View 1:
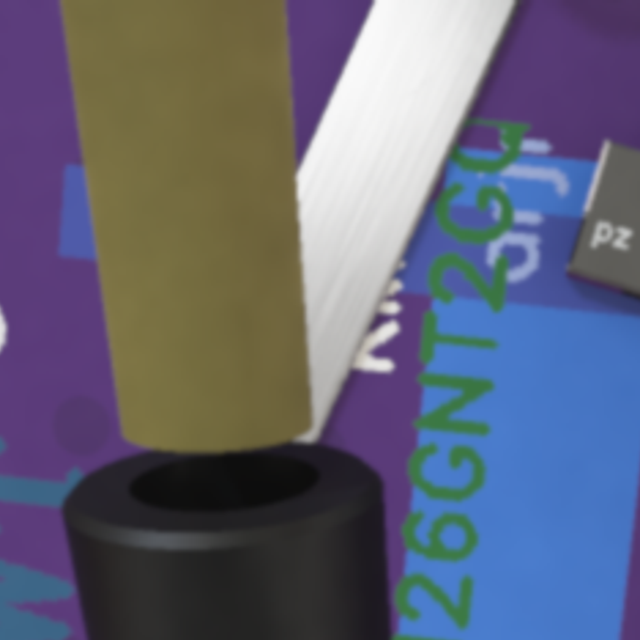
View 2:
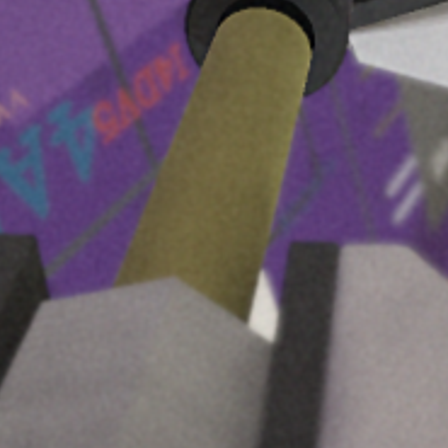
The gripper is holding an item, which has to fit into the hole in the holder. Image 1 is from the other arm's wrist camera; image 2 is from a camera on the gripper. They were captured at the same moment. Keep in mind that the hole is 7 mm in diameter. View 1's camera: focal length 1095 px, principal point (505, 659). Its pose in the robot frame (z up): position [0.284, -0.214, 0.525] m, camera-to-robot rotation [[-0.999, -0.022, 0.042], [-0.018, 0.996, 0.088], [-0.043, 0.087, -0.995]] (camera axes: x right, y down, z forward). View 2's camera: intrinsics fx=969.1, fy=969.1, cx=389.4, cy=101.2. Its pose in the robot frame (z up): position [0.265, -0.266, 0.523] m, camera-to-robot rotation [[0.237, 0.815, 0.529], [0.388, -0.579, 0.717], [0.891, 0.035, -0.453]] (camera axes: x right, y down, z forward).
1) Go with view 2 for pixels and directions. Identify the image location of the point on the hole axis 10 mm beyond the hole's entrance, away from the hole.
(246, 116)

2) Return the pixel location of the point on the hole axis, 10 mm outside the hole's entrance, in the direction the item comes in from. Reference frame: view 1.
(190, 190)

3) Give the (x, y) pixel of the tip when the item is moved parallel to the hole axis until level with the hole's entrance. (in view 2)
(265, 37)

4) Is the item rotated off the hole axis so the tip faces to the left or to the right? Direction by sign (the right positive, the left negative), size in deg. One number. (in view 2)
+2

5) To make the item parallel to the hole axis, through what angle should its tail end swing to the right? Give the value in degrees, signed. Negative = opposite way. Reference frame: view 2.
+2

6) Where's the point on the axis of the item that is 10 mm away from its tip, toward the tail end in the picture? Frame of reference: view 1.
(187, 122)

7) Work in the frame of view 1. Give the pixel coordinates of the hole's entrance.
(225, 480)

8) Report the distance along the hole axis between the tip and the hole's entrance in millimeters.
2 mm

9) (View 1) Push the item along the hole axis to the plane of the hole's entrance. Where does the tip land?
(226, 480)

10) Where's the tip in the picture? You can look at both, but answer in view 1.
(219, 427)

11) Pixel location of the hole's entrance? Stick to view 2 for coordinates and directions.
(265, 37)

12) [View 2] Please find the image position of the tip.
(262, 51)

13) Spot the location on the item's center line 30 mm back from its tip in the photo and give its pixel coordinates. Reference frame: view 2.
(151, 398)
